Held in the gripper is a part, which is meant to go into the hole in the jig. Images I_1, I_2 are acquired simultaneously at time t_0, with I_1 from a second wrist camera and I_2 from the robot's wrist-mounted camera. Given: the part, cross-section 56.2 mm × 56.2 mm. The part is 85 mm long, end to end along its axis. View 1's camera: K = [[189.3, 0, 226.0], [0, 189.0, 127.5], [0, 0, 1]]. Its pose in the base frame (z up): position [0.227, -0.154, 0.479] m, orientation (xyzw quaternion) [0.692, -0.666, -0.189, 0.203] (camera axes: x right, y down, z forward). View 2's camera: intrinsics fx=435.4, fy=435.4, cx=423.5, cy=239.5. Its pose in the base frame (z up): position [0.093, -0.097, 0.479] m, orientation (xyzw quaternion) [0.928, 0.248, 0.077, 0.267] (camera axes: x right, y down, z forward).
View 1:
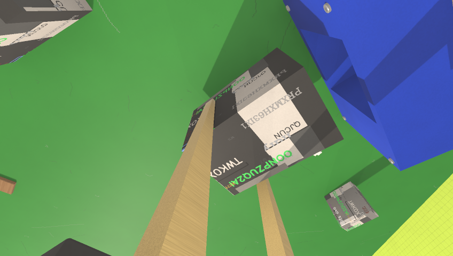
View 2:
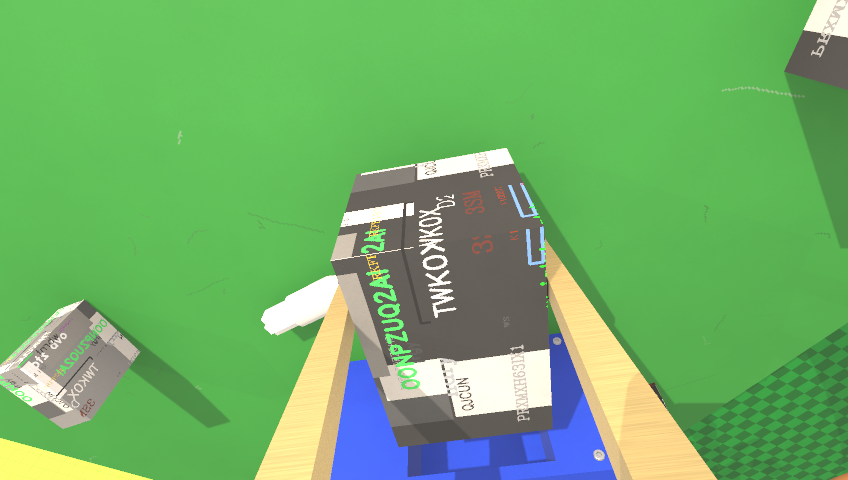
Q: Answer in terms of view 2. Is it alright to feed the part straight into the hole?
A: Yes. It's lined up and straight, so guide it straight in.
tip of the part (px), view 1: (307, 89)
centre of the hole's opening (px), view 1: (334, 71)
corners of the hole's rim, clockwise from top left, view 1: (299, 28), (342, 39), (376, 123), (330, 88)
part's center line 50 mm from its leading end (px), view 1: (247, 127)
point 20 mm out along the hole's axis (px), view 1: (306, 89)
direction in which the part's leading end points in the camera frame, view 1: [0.79, -0.53, -0.32]
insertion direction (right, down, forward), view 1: [0.79, -0.53, -0.32]
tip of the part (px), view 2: (467, 376)
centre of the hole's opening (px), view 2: (472, 405)
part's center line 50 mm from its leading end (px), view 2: (449, 282)
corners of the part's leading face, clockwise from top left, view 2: (403, 337), (521, 320), (552, 429), (398, 447)
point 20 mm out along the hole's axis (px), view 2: (467, 374)
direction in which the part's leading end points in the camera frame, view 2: [0.18, 0.83, 0.53]
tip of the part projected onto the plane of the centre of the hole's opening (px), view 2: (472, 405)
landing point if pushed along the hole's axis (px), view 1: (334, 71)
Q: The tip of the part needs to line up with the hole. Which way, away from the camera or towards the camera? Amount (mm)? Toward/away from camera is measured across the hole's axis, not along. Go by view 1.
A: 0 mm
